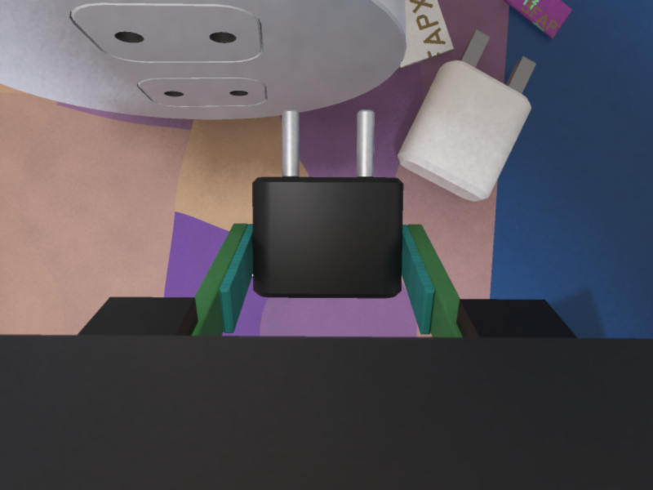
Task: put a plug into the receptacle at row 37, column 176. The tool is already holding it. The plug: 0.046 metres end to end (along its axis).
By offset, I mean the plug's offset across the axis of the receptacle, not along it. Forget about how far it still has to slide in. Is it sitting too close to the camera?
No
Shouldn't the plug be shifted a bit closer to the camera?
Yes
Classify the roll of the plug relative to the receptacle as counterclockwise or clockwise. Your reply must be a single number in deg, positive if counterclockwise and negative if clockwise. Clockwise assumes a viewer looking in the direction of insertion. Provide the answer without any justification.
+7
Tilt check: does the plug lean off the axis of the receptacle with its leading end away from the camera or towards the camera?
Towards
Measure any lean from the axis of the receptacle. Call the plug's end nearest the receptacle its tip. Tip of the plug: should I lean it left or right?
Left.
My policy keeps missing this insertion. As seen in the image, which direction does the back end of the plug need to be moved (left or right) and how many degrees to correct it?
Right, 2 degrees
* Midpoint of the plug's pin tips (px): [328, 110]
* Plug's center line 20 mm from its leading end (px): [327, 190]
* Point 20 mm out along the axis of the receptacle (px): [181, 133]
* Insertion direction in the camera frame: [-0.04, -1.00, -0.04]
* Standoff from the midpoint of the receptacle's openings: 11.9 mm
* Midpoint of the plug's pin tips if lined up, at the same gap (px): [179, 94]
